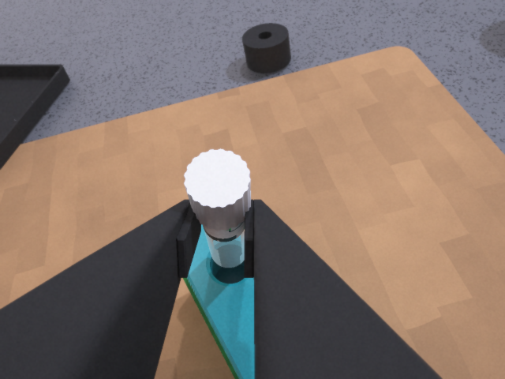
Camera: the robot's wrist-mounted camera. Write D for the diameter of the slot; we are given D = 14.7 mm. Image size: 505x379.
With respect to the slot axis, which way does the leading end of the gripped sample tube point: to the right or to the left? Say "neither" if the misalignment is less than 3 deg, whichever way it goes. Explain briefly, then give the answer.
Leading end at (229, 250)
50 mm back along its center line: (218, 185)
If it were straight, that would be at (219, 184)
The difference has a component of 1.0 px to the left
At about 4.05 px/mm, that's 1.0 / 4.05 = 0.2 mm
Its rear end leans asin(0.2 / 50) = 0° that way
=> neither
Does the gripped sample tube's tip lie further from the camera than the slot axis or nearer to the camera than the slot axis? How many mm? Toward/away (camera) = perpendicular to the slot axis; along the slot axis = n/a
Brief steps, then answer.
Leading end at (229, 250), slot at (230, 262)
Gap along the axis ≈ 7.2 mm
Pushed straight in, it lands at (230, 257)
Its miss has a component of 5.2 px further from the camera
Scale that way ≈ 2.69 px/mm
Offset = 5.2 / 2.69 = 1.9 mm
=> Further, 1.9 mm
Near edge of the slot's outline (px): (233, 282)
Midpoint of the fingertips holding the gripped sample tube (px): (223, 215)
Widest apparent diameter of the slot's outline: 41 px
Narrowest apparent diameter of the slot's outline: 39 px
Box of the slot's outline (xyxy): [209, 243, 250, 282]
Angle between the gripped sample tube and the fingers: 42 deg
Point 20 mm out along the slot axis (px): (227, 243)
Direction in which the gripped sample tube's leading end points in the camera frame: [0.01, 0.44, 0.90]
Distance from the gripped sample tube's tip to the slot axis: 1.9 mm
